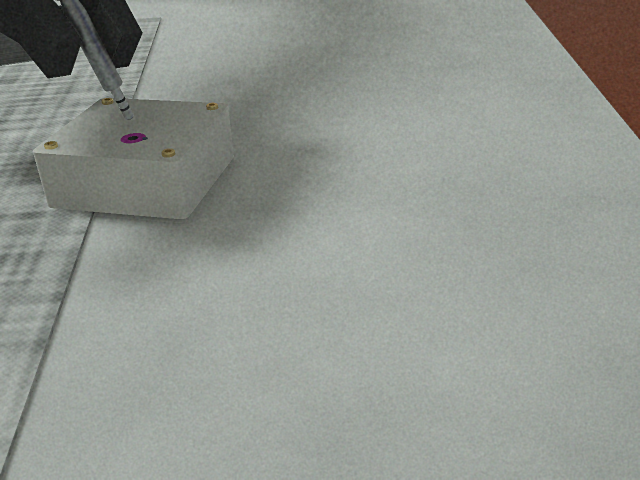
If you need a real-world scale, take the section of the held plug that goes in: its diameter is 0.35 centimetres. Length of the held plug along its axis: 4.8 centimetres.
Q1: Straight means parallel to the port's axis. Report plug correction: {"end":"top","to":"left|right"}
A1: {"end":"top","to":"right"}

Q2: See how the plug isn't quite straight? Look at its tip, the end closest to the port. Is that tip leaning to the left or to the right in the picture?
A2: Right

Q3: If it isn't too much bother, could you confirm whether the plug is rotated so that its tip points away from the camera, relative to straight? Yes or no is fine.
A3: Yes

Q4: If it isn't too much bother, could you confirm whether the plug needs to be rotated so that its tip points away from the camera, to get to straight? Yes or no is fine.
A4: No
